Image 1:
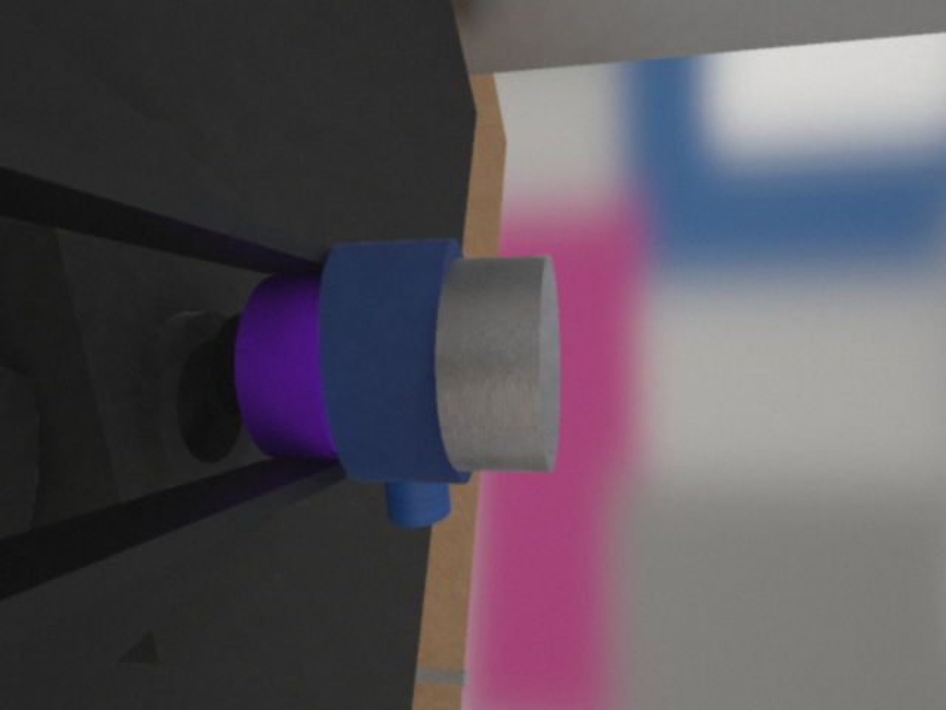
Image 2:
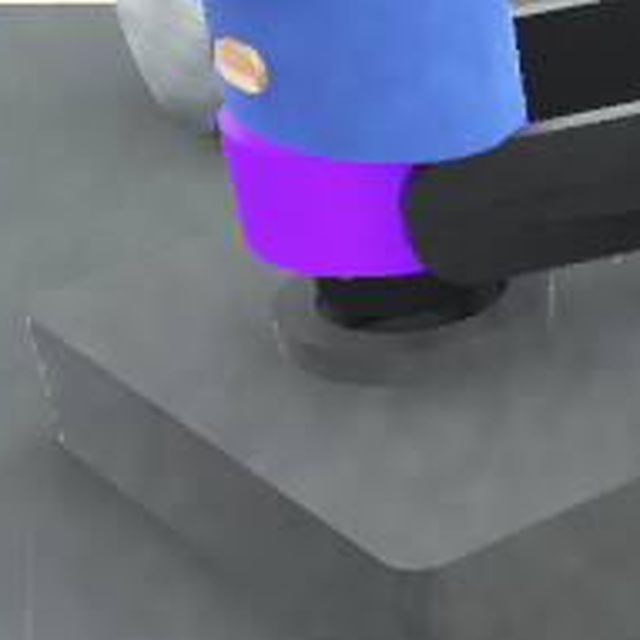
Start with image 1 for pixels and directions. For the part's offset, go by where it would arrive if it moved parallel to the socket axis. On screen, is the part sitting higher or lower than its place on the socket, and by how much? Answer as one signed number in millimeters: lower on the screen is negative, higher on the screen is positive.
+8 mm

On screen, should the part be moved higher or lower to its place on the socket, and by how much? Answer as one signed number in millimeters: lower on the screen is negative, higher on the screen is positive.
-8 mm

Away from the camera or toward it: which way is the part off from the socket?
away
